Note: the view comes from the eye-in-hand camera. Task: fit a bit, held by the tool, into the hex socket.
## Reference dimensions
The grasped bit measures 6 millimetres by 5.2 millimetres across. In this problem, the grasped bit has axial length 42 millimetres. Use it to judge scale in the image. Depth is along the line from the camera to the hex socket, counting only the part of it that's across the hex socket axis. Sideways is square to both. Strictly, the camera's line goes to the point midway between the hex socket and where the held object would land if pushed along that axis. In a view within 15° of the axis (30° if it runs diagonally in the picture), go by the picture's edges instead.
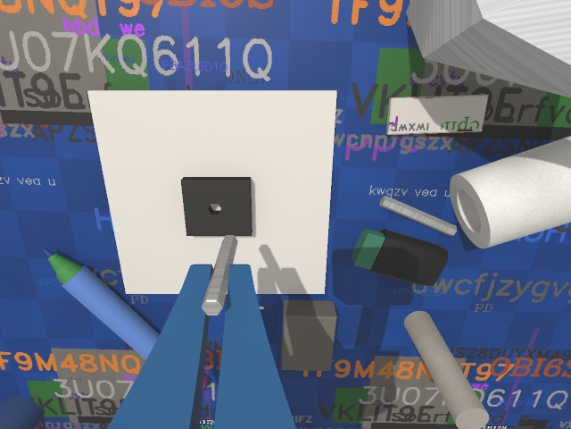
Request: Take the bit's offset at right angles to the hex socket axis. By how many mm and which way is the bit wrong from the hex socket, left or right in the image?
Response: 10.6 mm right

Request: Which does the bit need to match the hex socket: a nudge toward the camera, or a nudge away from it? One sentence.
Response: It needs a nudge away from the camera.

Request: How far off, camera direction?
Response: 5.3 mm too close to the camera.
